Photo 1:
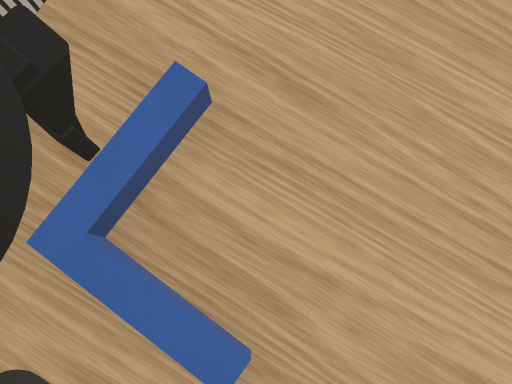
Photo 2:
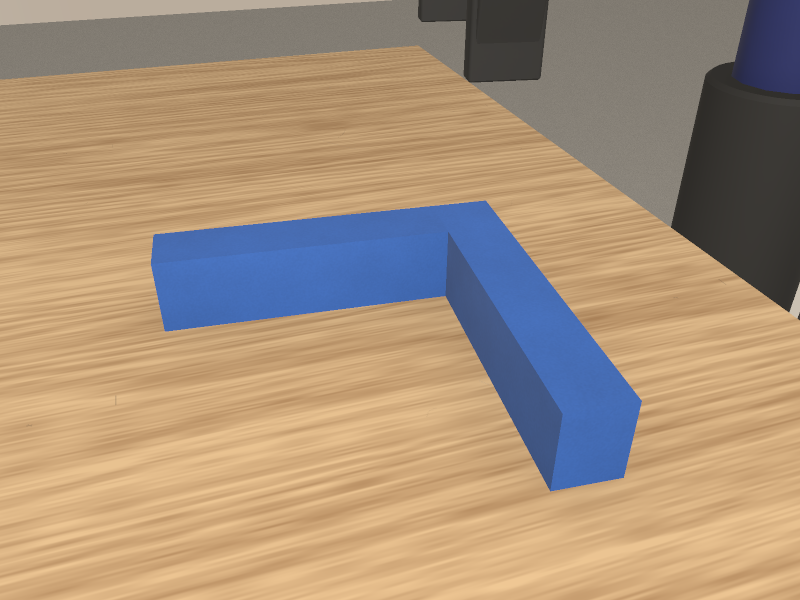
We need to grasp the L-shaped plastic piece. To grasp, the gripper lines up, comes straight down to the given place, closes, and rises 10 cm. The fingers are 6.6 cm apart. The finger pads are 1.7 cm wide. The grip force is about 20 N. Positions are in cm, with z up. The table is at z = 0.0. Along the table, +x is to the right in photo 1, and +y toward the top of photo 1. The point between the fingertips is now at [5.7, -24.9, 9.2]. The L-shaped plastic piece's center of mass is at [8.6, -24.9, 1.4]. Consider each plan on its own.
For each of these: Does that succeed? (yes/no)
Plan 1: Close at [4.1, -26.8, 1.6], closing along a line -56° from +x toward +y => no
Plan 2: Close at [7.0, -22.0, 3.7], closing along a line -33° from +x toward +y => no
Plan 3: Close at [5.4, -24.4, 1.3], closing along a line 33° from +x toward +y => no
